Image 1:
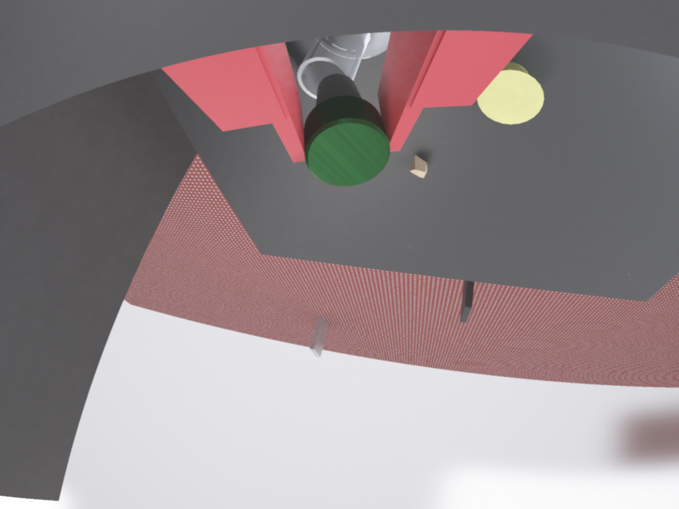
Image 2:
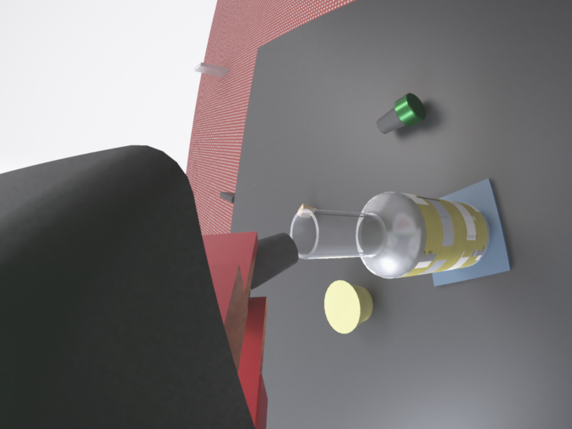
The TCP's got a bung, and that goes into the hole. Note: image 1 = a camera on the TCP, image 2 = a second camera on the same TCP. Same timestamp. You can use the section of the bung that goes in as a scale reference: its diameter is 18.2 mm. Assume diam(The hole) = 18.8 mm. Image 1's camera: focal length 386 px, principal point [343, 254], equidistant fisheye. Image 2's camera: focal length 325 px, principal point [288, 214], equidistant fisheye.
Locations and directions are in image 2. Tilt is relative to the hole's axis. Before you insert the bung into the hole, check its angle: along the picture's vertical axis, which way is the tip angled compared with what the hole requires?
Up
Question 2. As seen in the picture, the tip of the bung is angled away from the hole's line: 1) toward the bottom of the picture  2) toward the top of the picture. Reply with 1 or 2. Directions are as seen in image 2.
2
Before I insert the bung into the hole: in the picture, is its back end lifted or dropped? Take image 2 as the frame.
Dropped
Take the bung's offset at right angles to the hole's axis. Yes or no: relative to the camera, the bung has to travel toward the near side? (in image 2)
Yes
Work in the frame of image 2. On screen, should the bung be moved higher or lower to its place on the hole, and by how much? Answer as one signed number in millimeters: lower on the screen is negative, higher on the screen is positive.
+6.4 mm
